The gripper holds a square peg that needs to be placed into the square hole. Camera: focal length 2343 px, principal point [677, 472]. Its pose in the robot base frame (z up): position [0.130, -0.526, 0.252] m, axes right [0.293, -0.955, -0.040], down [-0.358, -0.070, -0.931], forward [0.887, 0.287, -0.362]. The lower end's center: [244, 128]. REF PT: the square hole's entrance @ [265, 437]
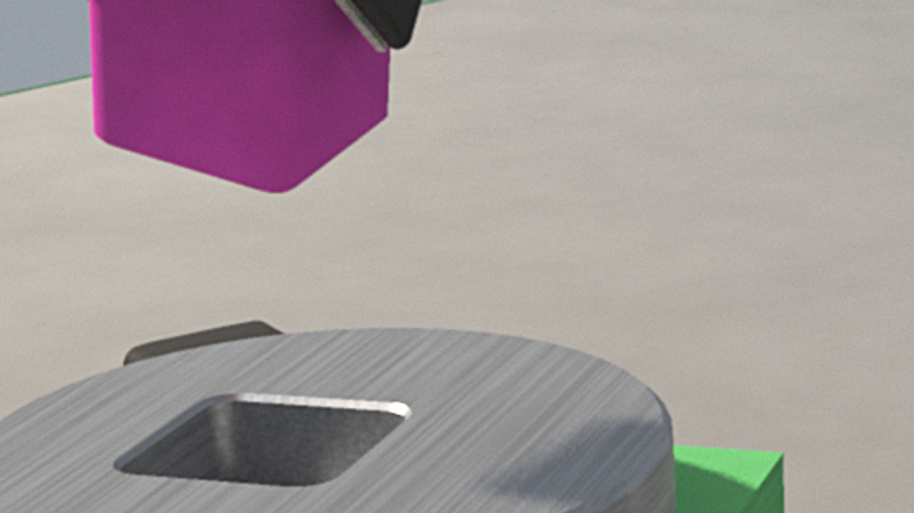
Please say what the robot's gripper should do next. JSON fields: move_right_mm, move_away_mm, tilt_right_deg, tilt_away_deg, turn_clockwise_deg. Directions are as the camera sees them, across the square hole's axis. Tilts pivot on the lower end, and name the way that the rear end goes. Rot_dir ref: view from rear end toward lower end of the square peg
{"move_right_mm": -1.9, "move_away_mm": -3.1, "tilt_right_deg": -6, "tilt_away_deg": 14, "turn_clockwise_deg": -5}
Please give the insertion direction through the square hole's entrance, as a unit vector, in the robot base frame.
[0.00, 0.00, -1.00]
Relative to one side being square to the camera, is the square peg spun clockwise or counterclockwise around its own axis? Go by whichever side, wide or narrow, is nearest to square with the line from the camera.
clockwise
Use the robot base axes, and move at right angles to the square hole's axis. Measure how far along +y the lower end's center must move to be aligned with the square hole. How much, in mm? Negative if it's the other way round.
0.2
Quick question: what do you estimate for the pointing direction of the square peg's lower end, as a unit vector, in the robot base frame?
[0.17, 0.20, -0.96]
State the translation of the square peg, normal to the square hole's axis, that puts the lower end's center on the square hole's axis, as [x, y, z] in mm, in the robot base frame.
[-3.6, 0.2, 0.0]
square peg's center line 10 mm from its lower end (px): [244, 67]
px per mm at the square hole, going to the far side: 2.2
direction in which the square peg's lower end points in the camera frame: [-0.11, 0.82, 0.56]
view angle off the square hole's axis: 70.4°
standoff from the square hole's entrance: 47.8 mm
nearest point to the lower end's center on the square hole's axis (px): [231, 134]
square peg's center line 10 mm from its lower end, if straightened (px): [236, 61]
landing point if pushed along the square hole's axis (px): [276, 429]
